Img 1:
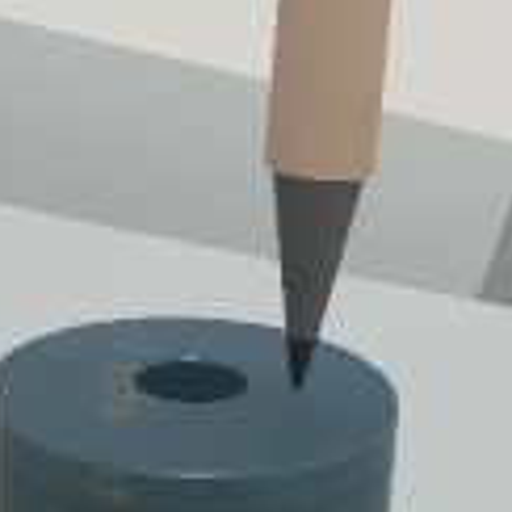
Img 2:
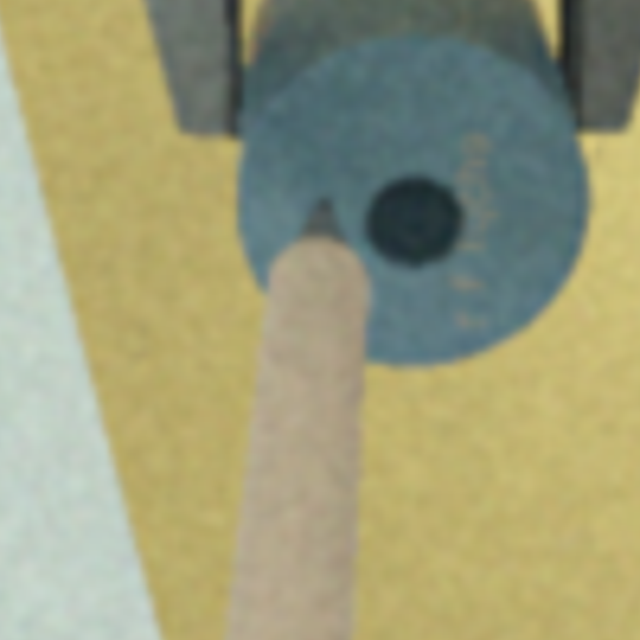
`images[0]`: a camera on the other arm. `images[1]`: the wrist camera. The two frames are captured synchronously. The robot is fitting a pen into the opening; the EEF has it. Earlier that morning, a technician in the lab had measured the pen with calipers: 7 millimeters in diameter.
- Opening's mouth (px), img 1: (191, 378)
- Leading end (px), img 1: (296, 387)
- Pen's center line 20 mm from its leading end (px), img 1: (327, 85)
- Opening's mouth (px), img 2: (414, 223)
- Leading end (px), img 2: (324, 201)
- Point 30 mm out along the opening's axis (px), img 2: (432, 393)
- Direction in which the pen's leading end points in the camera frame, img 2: [0.06, -0.37, 0.93]
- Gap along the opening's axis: 0.5 mm
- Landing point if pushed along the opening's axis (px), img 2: (324, 198)
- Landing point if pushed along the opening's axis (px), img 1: (296, 394)
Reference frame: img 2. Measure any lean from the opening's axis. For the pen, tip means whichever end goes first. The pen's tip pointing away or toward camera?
toward
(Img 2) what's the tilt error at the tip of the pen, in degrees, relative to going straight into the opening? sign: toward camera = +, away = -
+2°
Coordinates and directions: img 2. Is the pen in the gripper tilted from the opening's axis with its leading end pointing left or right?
Right
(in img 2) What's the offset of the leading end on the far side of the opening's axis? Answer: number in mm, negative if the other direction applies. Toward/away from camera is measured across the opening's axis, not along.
-2.5
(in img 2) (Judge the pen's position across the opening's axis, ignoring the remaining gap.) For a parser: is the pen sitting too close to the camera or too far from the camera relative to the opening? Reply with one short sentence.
It is too close to the camera.
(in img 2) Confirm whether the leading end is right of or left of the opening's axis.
Left
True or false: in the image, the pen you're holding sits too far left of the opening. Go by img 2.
True
